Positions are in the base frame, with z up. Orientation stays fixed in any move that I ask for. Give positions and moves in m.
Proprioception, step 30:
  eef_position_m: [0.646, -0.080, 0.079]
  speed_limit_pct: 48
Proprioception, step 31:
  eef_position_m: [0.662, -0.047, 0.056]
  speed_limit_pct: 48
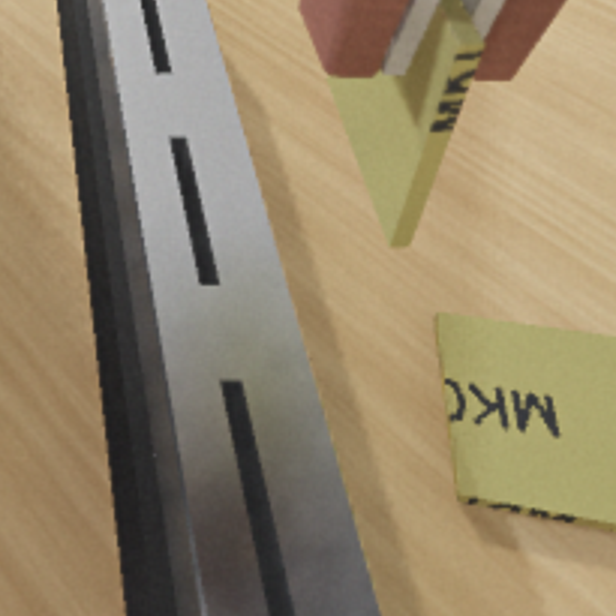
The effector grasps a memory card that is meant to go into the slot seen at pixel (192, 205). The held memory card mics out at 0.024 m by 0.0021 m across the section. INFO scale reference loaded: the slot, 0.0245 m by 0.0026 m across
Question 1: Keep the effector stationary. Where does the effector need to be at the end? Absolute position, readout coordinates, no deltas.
[0.662, -0.047, 0.056]
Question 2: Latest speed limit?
48%
